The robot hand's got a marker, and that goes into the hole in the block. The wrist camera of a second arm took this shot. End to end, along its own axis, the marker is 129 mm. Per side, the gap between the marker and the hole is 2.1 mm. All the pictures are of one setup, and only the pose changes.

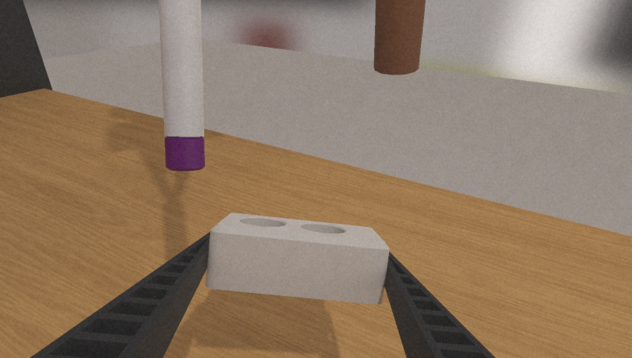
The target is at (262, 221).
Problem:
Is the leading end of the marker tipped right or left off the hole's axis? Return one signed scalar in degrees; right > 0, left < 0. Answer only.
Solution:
6

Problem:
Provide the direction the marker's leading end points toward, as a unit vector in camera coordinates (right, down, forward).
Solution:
[-0.02, 0.99, 0.15]

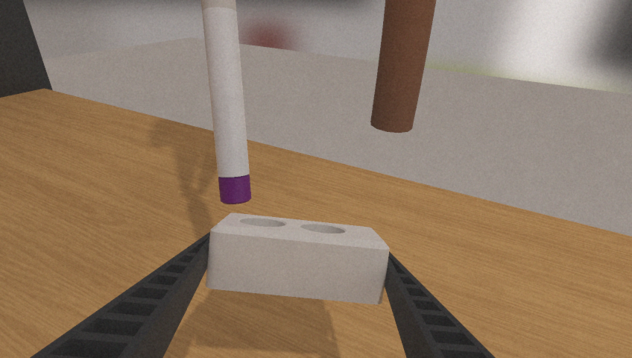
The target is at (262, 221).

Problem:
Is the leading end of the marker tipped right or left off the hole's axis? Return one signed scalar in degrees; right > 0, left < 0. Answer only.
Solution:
10

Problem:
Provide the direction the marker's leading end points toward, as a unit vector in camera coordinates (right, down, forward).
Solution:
[0.04, 0.98, 0.18]
